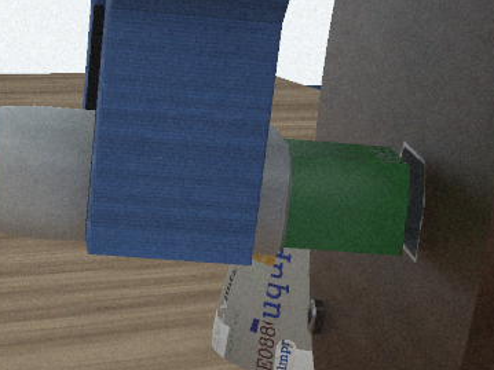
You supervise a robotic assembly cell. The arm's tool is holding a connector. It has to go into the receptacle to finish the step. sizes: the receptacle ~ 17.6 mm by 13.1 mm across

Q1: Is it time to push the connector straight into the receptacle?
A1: Yes. It's lined up and straight, so push it straight in.
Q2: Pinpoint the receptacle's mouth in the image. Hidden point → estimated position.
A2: [407, 198]
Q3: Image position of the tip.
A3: [394, 198]
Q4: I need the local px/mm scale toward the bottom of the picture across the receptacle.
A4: 6.9
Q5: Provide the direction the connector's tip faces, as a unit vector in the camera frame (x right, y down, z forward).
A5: [0.99, 0.07, 0.13]
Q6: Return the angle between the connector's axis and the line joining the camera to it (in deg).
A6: 76°
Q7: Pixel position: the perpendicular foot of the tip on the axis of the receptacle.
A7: [394, 197]
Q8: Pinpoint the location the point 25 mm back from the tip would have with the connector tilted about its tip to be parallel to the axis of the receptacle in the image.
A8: [225, 185]
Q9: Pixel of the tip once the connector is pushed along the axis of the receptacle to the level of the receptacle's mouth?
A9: [407, 199]
